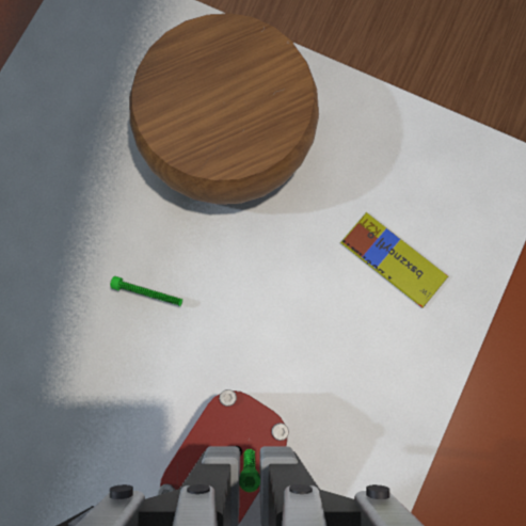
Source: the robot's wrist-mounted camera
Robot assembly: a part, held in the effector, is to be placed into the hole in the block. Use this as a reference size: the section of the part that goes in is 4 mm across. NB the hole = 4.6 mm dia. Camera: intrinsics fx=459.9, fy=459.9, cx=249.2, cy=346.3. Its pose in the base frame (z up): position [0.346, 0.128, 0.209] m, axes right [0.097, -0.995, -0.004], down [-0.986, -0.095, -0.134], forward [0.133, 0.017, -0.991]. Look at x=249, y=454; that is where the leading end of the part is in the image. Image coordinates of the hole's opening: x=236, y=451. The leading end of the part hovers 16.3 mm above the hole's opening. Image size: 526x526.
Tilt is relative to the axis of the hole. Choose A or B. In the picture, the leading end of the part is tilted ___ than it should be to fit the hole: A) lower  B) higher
B

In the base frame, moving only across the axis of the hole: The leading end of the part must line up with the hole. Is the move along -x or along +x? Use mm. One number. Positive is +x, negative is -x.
-1.0

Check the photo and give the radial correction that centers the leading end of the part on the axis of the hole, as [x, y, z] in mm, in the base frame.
[-1.0, 5.0, 0.0]

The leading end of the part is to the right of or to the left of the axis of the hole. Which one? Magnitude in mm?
right, 5.1 mm

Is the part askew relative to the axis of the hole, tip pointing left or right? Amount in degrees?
0°

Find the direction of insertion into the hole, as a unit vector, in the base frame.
[0.00, 0.00, -1.00]

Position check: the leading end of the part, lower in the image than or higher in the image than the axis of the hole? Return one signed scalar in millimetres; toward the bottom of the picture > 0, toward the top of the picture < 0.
-0.5

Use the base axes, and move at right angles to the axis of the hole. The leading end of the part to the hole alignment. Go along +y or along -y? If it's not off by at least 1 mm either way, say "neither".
+y

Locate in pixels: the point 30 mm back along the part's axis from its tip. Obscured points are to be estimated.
x=249, y=478

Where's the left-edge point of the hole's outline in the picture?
x=231, y=451

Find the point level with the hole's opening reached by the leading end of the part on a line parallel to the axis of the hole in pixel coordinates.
x=249, y=450
